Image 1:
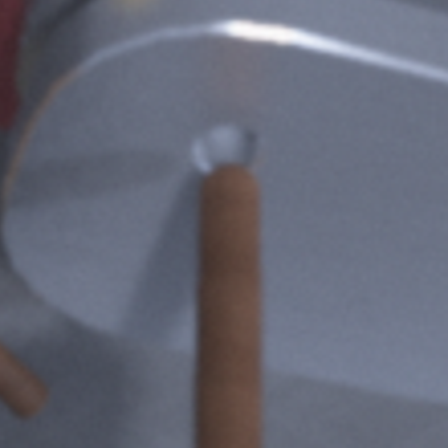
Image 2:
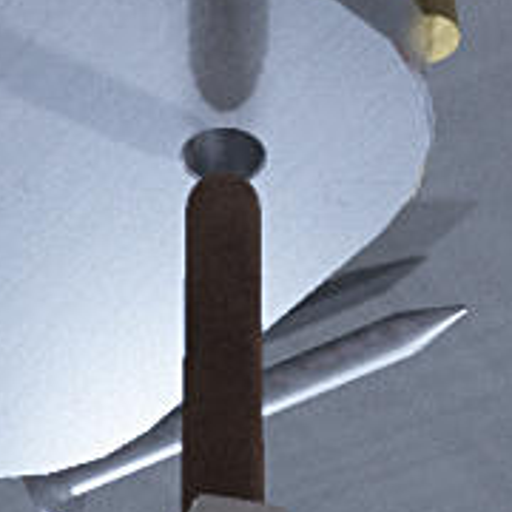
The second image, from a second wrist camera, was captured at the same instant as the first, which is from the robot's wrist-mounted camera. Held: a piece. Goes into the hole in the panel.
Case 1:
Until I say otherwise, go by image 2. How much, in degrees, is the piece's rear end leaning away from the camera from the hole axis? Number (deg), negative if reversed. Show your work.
If it were straight, the piece would be seen about 49° from end-on
It's seen about 49° from end-on
Its rear end leans 49 - 49 = 0°
Final answer: 0
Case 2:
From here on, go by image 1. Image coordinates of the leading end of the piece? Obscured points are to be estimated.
(229,171)
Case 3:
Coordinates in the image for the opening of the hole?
(229,151)
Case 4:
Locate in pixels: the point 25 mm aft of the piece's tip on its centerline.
(228,402)
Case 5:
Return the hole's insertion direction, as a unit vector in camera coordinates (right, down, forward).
[0.01, -0.78, 0.63]
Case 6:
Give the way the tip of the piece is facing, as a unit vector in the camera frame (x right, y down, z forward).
[0.01, -0.78, 0.63]
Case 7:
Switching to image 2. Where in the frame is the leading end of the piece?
(223,181)
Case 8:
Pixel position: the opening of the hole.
(223,157)
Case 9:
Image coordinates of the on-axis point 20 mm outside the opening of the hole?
(223,372)
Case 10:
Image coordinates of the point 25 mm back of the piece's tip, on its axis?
(222,461)
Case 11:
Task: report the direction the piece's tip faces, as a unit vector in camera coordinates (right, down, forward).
[0.01, -0.78, 0.63]
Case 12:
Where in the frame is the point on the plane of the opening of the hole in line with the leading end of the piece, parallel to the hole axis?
(223,157)
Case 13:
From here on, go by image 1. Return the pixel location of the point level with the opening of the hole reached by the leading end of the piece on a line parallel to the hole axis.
(230,151)
